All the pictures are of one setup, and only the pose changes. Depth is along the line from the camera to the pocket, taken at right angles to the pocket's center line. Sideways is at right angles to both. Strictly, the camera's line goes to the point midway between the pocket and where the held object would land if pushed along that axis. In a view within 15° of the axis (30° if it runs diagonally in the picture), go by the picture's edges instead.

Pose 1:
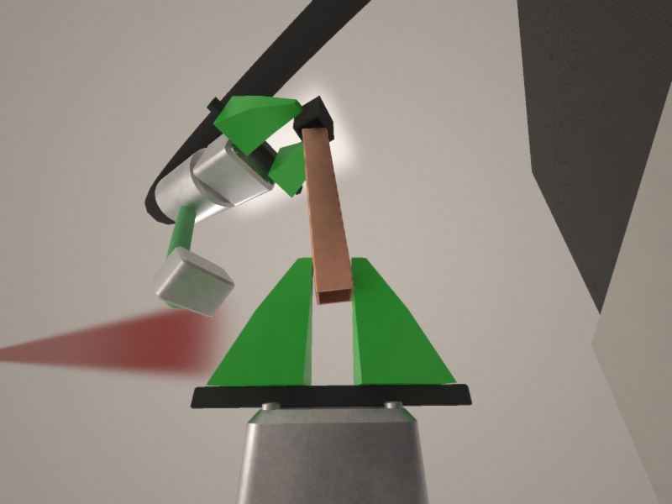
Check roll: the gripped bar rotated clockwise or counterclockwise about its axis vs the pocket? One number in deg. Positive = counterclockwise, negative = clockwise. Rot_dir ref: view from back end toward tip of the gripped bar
-28

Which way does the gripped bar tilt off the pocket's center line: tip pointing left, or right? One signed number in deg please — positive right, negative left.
-6

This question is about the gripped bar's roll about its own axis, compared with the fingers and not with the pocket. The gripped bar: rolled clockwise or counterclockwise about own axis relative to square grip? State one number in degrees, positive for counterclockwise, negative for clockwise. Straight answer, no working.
0

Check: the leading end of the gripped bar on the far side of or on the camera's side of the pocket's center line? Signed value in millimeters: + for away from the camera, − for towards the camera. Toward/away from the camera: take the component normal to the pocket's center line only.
1.4
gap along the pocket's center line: 4.0 mm

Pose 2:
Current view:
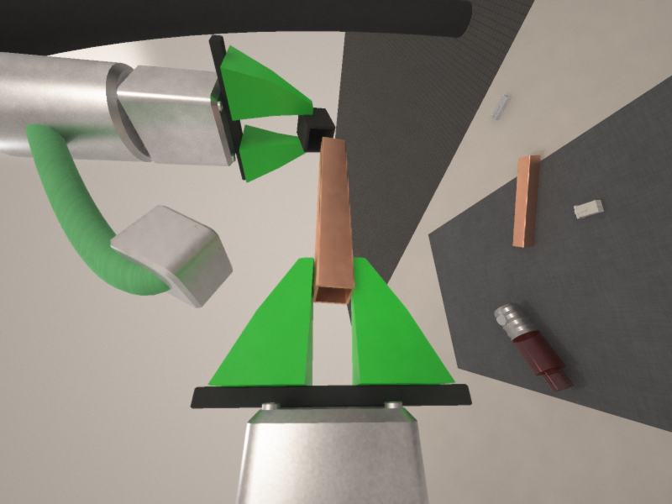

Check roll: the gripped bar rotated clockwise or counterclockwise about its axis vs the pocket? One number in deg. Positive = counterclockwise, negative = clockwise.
3

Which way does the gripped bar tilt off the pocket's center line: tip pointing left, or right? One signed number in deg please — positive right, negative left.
14

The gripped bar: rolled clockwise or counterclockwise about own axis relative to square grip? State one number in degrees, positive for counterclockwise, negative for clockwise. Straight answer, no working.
-9
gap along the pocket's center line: 13.2 mm

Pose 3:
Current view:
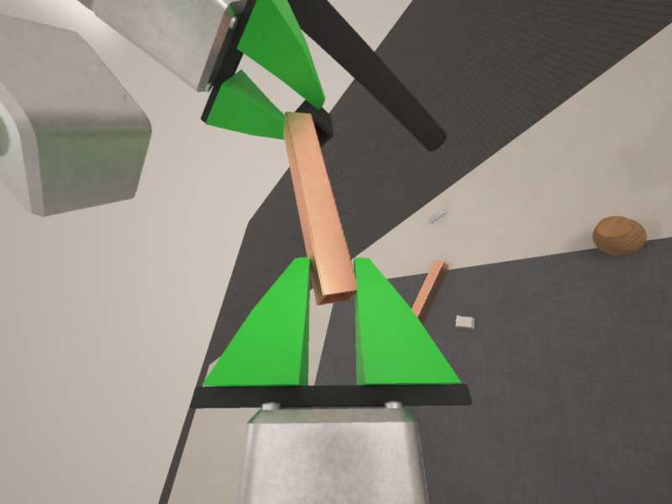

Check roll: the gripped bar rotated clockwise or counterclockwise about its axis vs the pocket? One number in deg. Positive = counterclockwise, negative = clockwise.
34

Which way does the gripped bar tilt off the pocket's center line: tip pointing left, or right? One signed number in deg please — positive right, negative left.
-8

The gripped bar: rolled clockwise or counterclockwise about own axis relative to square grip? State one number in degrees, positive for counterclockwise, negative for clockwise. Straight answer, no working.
-14

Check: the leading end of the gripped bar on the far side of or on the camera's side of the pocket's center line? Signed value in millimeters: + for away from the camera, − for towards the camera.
-8.6
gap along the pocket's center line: 2.2 mm
